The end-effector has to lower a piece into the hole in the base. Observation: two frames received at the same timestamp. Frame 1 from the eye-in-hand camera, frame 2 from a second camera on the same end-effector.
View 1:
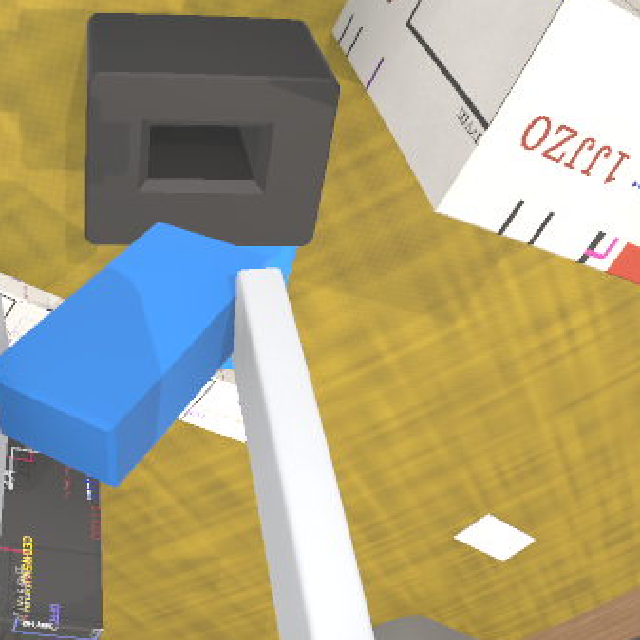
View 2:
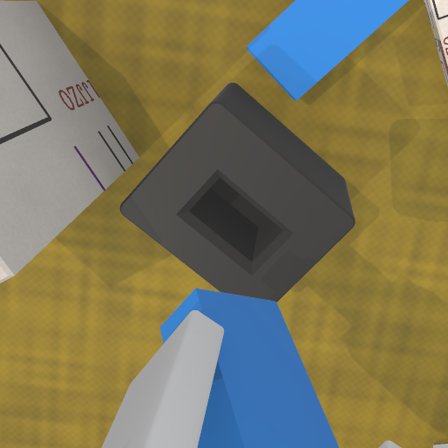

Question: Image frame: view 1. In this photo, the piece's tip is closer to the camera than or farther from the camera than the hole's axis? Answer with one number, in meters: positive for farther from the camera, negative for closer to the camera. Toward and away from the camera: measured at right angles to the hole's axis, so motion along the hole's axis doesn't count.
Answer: -0.0012
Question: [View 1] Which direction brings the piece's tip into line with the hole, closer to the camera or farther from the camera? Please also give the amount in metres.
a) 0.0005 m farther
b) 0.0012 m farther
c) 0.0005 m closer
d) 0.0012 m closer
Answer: b
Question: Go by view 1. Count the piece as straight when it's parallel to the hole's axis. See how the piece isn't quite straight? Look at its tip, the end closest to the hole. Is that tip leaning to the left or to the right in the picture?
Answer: Right
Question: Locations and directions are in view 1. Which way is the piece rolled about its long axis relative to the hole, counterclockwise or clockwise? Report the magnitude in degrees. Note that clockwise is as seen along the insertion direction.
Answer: counterclockwise, 4.0°
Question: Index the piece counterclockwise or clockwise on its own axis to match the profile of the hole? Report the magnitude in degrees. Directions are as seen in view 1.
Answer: clockwise, 4.0°
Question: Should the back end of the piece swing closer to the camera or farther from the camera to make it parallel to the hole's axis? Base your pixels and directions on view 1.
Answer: farther
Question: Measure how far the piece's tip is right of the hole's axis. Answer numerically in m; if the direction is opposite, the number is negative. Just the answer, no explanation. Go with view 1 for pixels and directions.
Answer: -0.0023
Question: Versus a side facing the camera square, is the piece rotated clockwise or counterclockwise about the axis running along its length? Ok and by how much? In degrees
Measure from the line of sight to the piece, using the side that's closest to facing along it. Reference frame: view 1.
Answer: counterclockwise, 33.7°
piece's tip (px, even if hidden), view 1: (213,265)
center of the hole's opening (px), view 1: (205,157)
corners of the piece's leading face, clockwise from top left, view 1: (164,224), (268,256), (263,306), (163,273)
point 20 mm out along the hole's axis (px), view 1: (217,216)
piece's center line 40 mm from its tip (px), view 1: (70,407)
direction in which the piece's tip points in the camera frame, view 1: [0.54, -0.42, 0.73]
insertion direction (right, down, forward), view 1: [-0.04, -0.56, 0.83]
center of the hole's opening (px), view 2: (235,223)
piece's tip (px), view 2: (220,310)
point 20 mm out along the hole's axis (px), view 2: (223,262)
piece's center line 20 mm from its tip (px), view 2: (254,414)
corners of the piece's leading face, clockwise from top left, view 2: (195,288), (270,300), (241,329), (164,322)
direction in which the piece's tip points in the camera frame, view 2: [-0.39, -0.61, 0.69]
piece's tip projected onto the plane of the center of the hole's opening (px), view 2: (241,231)
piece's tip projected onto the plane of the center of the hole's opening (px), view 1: (192,155)
